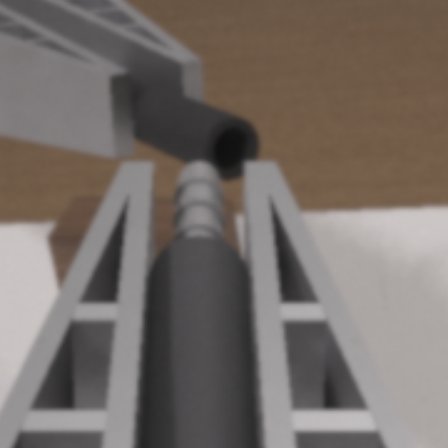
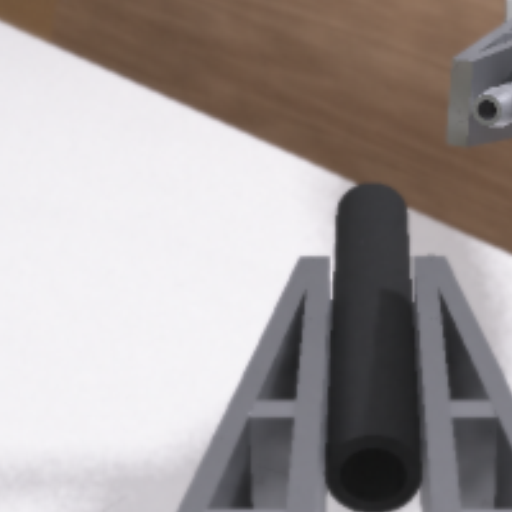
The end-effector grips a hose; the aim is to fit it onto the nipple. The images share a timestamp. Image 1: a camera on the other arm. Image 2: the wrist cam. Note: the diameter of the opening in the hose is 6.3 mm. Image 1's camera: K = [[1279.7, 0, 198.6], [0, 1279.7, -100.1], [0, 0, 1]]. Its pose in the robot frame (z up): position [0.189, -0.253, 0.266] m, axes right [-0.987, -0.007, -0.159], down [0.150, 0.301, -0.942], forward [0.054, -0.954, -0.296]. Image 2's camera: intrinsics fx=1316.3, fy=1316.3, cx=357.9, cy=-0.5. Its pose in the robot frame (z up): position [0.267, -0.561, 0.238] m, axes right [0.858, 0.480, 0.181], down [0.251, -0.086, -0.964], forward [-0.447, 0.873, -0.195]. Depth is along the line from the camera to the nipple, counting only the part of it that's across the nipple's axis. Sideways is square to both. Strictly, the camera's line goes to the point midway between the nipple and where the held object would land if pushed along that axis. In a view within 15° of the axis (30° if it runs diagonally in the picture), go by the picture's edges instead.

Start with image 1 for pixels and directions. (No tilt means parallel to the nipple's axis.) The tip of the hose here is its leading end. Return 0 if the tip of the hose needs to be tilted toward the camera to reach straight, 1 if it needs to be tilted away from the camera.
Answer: 1
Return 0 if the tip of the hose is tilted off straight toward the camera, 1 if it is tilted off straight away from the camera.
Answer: 0
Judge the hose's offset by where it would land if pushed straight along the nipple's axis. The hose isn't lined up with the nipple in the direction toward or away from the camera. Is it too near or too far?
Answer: Too far
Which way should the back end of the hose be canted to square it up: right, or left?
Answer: It should be canted right.
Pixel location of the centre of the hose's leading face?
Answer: (232, 149)
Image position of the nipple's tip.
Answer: (199, 178)
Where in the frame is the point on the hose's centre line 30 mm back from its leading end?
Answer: (141, 110)
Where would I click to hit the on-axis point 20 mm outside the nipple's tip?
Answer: (199, 97)
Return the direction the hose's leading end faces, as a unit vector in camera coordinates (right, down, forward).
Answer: [0.46, 0.04, -0.88]
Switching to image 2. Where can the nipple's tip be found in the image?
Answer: (487, 110)
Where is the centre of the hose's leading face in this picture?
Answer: (371, 213)
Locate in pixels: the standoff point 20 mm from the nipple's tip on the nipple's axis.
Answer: (427, 128)
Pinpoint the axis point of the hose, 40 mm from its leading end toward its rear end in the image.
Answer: (373, 411)
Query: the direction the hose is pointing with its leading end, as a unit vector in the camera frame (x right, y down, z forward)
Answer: [0.01, -0.35, 0.94]
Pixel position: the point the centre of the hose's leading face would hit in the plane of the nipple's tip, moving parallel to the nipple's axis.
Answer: (452, 180)
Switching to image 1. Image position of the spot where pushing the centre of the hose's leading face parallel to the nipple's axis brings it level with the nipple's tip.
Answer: (237, 257)
